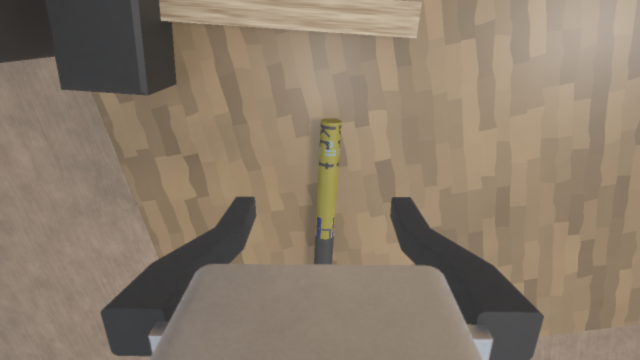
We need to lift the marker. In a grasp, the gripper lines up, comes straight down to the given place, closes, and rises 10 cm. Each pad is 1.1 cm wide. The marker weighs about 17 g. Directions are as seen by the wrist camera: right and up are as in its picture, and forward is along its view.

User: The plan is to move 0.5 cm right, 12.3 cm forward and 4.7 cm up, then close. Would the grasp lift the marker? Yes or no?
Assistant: Yes
